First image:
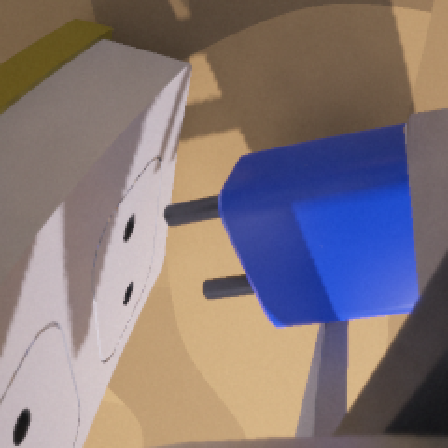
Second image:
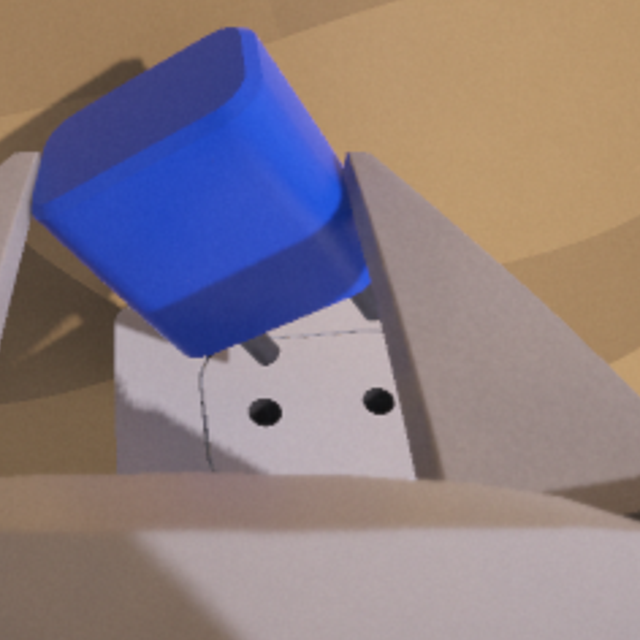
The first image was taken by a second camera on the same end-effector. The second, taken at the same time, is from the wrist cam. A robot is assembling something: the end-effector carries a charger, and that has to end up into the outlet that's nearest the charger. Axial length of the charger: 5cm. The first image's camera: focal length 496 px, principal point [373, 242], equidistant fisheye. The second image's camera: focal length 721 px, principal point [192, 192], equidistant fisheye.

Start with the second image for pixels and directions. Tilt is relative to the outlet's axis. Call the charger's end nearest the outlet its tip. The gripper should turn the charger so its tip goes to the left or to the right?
So the tip goes to the left.
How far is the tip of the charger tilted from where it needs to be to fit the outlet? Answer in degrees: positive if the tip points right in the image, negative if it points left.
+31.4°
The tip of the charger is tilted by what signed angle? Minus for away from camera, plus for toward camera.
-12.1°
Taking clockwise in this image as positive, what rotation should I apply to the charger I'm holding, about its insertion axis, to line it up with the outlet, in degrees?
-4.1°
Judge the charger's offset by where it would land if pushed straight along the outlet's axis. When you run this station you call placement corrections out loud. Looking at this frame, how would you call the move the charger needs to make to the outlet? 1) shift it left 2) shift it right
2
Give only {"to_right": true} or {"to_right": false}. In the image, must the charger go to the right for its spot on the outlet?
{"to_right": true}
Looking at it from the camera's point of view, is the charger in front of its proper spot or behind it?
behind
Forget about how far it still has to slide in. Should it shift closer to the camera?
Yes
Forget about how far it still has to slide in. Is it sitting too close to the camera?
No
